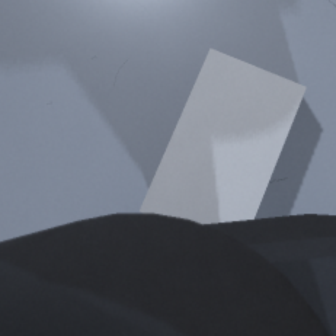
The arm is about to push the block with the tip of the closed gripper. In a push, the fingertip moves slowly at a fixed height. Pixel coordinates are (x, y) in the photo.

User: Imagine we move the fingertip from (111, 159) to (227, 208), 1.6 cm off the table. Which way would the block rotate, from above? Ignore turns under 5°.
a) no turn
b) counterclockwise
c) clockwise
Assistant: b
